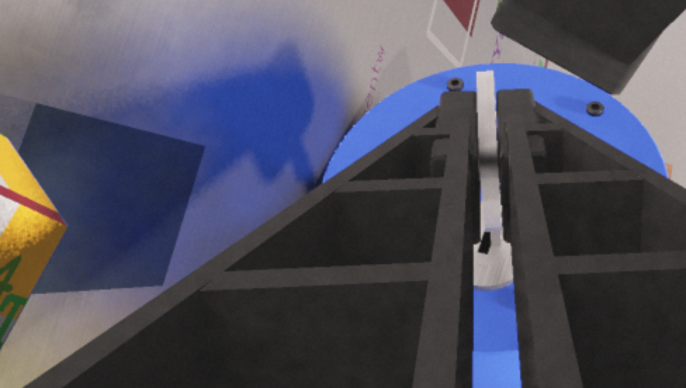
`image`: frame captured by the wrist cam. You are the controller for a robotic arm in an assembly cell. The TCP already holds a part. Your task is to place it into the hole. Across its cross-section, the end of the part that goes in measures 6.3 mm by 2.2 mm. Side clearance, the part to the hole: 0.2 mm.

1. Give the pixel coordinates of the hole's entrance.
[486, 240]

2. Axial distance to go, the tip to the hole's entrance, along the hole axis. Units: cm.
0.02 cm

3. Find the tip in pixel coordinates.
[496, 242]

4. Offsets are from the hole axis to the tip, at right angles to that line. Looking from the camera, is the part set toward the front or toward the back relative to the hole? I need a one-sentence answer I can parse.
It is set toward the front.

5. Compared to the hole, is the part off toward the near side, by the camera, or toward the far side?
Toward the near side, 0.9 mm.

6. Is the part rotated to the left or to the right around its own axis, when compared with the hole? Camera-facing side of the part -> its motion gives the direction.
Right

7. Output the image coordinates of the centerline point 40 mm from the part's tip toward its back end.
[487, 126]

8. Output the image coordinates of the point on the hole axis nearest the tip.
[486, 240]
